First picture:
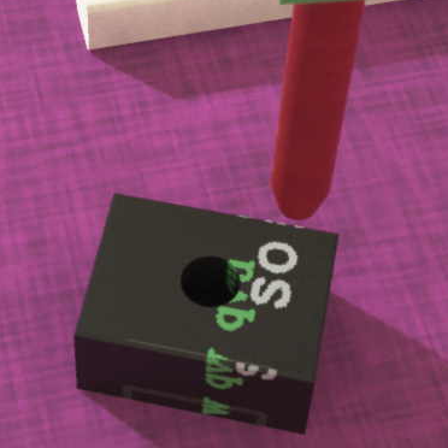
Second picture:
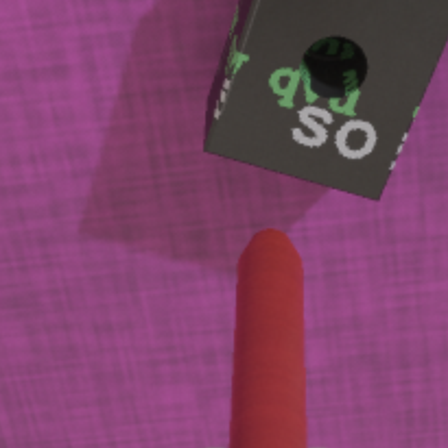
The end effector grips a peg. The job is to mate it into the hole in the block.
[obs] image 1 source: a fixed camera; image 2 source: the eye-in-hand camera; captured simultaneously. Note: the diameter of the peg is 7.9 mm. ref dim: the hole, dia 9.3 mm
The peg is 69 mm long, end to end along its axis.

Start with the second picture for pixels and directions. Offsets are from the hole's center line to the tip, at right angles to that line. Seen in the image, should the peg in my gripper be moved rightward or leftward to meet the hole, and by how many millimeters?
Rightward, 9.3 mm

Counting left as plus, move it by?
-9.3 mm

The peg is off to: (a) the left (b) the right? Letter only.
a

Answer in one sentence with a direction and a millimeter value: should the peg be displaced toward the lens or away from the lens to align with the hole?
It should be displaced 8.7 mm toward the lens.

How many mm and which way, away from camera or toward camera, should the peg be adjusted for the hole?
8.7 mm toward the camera.

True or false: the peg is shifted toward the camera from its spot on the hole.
False
